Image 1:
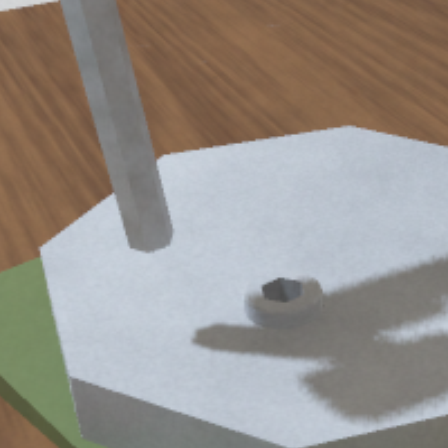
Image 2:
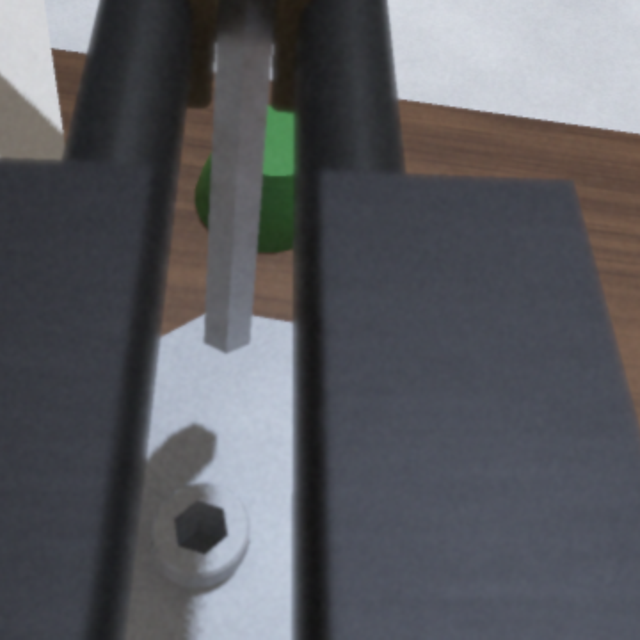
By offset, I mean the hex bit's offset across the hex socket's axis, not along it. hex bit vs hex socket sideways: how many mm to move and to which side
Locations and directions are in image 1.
18.5 mm, right

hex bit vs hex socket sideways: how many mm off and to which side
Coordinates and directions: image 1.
18.5 mm, left

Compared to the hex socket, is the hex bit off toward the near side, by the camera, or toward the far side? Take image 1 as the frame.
Toward the near side, 4.9 mm.

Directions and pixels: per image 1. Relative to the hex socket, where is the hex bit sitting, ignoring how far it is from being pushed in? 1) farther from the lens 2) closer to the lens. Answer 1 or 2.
2

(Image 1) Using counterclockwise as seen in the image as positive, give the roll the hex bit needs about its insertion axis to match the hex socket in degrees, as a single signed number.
12

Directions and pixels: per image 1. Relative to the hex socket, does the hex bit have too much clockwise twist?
Yes.

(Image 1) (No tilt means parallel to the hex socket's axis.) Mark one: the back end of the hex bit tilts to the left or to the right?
left
